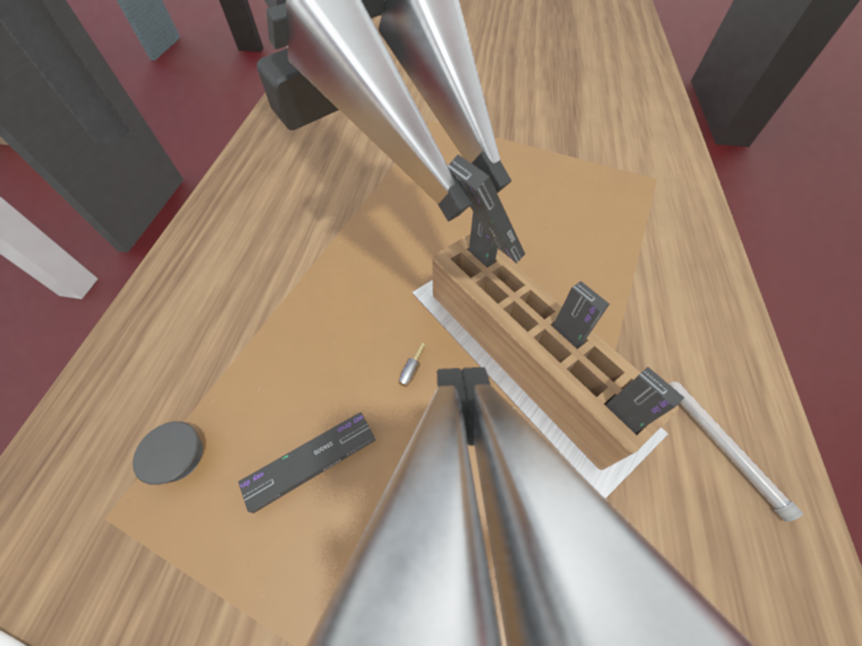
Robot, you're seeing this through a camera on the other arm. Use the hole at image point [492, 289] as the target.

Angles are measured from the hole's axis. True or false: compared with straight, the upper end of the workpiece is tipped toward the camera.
True
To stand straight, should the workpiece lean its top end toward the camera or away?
away
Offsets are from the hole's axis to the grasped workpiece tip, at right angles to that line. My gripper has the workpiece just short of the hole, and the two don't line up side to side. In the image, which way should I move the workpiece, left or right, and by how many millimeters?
Left, 6 mm
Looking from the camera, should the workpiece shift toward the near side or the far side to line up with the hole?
Near side
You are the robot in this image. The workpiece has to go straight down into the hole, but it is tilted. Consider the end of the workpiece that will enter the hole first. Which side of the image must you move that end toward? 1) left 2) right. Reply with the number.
1
